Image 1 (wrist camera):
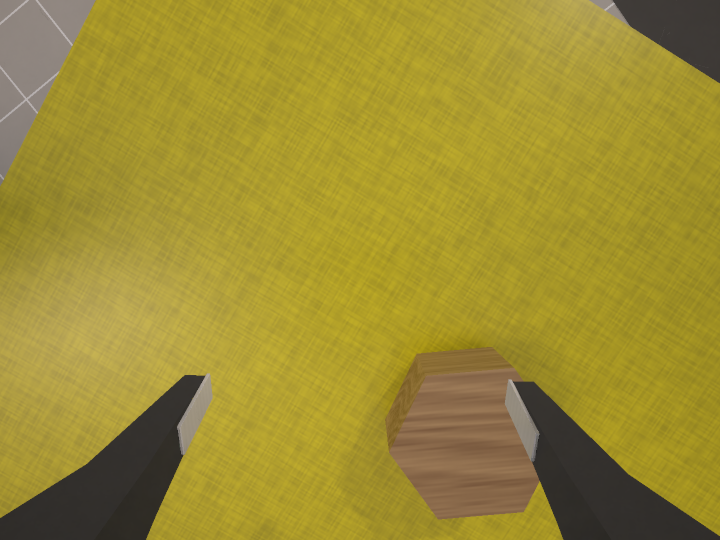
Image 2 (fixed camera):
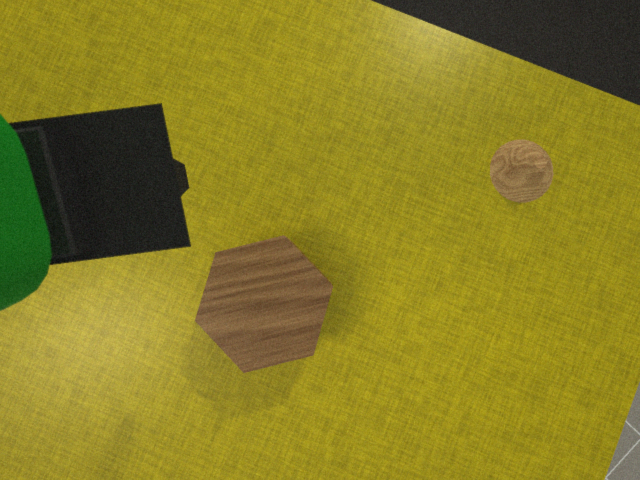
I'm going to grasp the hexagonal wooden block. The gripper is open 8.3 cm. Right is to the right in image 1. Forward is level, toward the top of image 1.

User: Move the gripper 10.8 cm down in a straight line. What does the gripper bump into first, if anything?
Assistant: Nothing
